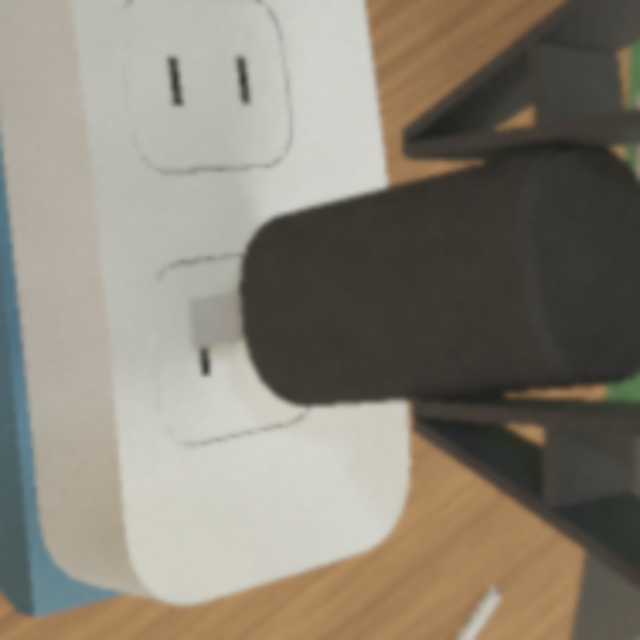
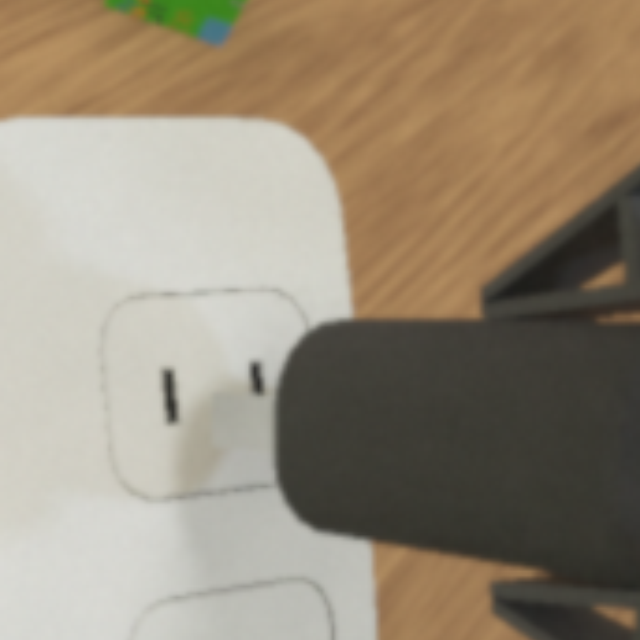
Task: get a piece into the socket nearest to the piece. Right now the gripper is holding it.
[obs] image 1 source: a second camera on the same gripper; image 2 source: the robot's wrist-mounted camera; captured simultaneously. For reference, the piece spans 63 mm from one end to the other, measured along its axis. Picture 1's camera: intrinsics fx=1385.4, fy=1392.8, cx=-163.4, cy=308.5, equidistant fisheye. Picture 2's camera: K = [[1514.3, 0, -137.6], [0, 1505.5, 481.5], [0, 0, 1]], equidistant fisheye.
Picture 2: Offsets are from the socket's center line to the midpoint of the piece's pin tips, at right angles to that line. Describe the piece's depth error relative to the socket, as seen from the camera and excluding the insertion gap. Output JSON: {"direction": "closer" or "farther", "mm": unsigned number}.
{"direction": "farther", "mm": 4}
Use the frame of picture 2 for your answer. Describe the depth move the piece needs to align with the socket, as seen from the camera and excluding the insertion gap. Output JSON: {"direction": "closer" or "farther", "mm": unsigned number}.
{"direction": "closer", "mm": 4}
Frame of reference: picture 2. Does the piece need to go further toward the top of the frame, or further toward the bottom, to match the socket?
Further toward the top
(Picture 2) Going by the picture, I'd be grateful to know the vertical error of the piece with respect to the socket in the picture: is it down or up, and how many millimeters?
Down, 3 mm
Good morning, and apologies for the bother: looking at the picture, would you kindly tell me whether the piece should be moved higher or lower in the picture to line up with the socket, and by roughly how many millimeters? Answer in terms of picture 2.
Higher, by 3 mm
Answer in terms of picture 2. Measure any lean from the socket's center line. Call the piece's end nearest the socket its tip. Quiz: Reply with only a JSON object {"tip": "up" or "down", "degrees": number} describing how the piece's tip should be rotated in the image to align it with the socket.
{"tip": "down", "degrees": 5}
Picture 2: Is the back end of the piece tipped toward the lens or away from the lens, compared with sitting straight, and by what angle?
Away from the lens, 5°
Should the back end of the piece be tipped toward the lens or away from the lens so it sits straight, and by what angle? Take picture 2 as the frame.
Toward the lens, 5°
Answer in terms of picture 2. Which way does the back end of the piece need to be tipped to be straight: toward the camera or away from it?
The back end needs to be tipped toward the camera.
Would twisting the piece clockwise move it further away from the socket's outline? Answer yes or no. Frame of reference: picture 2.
Yes
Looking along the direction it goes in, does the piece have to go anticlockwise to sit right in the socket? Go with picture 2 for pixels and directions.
Yes
